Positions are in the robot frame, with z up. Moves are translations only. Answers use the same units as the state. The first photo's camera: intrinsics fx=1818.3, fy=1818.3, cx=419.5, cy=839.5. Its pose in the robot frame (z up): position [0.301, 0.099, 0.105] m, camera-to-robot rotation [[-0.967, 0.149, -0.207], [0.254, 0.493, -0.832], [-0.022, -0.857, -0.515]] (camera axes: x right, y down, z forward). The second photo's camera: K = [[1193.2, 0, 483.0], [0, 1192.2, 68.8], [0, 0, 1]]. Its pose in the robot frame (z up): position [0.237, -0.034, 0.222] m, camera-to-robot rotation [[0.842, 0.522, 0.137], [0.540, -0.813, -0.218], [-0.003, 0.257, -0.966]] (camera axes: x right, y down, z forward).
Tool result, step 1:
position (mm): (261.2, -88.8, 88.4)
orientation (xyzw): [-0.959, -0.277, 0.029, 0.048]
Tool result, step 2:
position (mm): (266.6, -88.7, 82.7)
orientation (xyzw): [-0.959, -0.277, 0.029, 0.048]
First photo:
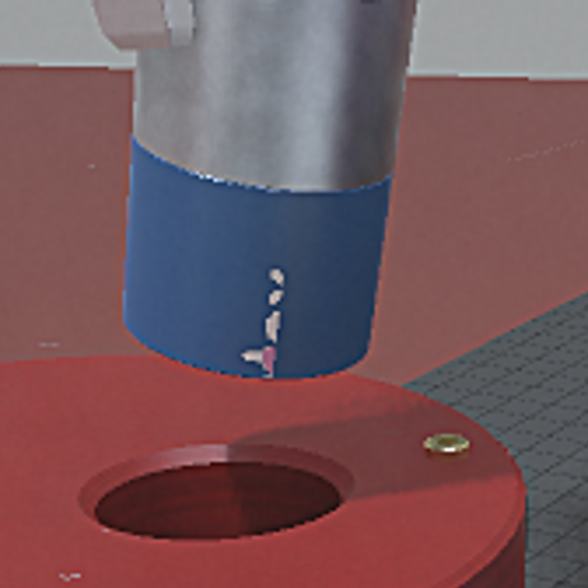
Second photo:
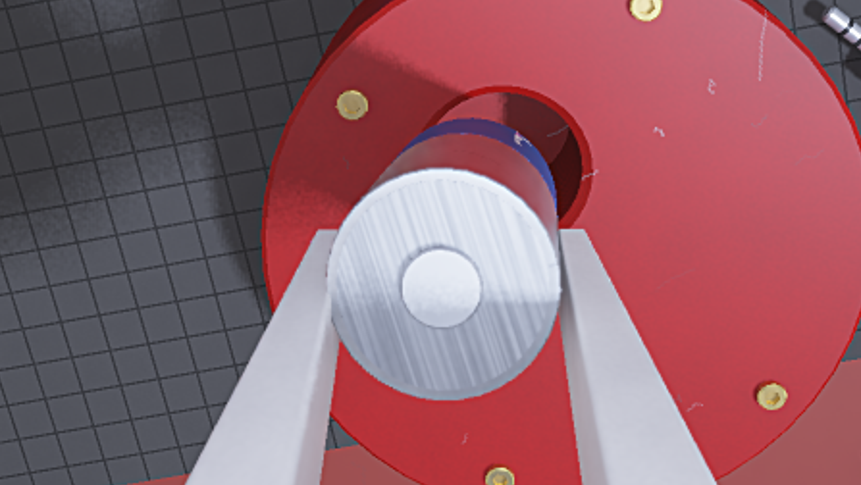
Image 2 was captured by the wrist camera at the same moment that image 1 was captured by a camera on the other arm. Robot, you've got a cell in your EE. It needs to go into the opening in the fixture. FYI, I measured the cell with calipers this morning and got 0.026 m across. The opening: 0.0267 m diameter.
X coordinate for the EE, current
266.6
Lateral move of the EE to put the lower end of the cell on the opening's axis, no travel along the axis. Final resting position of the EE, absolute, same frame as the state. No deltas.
(271.3, -86.9, 82.7)
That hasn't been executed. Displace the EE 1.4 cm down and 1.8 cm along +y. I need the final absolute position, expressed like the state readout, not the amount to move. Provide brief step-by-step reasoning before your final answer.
Now at (266.6, -88.7, 82.7)
Move by (0.0, 18.0, -14.0)
x: 266.6 + 0.0 = 266.6
y: -88.7 + 18.0 = -70.7
z: 82.7 - 14.0 = 68.7
So: (266.6, -70.7, 68.7)
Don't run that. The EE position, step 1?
(261.2, -88.8, 88.4)
